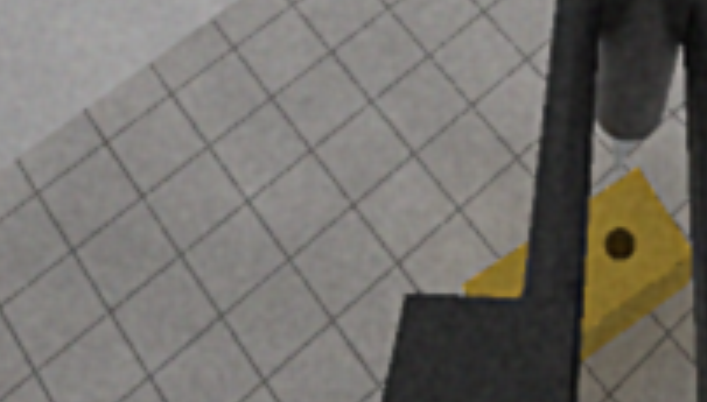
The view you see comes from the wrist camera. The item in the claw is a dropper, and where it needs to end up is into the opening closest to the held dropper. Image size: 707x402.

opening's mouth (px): x=620, y=244
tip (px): x=618, y=165
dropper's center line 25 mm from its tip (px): x=625, y=125
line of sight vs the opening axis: 13°
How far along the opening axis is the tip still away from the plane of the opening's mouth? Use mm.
Unclear from nearly end-on: about 50 to 80 mm. A side view would settle it.
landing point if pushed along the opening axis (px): x=619, y=243
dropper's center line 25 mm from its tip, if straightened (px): x=617, y=124
